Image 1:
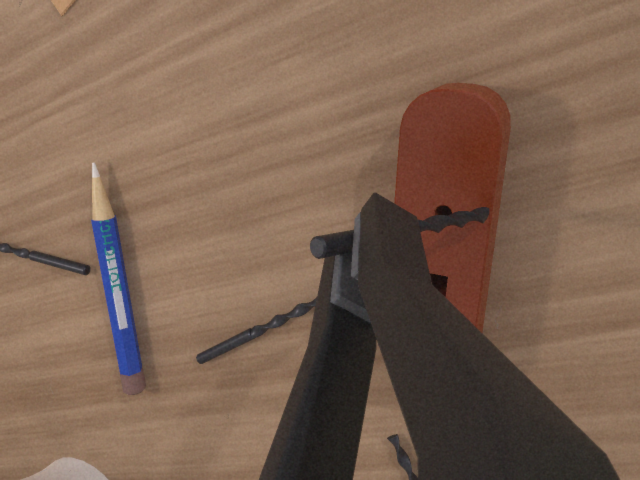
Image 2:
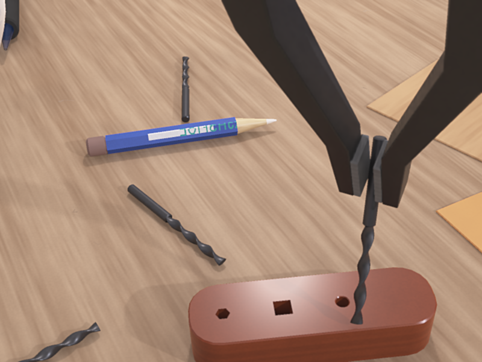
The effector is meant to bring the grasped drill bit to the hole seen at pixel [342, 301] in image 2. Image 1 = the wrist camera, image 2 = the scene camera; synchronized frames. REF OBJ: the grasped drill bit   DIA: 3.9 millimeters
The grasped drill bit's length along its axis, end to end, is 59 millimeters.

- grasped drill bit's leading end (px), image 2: (356, 322)
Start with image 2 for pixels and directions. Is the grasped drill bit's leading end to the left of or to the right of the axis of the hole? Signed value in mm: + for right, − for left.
5.0
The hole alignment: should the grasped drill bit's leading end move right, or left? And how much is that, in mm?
left, 5.0 mm
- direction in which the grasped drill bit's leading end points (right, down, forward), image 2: [-0.06, 0.94, 0.33]
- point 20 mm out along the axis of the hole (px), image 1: (422, 239)
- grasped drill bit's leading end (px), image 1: (485, 214)
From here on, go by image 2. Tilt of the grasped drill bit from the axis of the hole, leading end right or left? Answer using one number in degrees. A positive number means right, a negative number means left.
-1
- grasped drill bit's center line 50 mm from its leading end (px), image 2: (376, 166)
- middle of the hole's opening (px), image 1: (443, 214)
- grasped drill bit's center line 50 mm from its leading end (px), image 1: (349, 241)
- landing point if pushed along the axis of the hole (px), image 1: (486, 212)
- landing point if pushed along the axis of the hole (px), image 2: (356, 326)
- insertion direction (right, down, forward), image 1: [0.38, -0.32, 0.87]
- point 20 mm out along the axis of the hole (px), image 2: (346, 257)
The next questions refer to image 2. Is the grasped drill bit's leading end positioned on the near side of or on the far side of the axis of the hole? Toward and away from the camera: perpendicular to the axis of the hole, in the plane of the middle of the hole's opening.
near side
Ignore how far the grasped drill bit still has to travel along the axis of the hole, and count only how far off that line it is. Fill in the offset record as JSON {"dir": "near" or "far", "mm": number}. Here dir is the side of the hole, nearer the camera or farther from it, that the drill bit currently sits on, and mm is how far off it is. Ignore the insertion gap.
{"dir": "near", "mm": 9.2}
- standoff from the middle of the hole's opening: 1.8 mm
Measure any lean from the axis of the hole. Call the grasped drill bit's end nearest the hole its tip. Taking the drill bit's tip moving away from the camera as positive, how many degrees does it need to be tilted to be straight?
21°
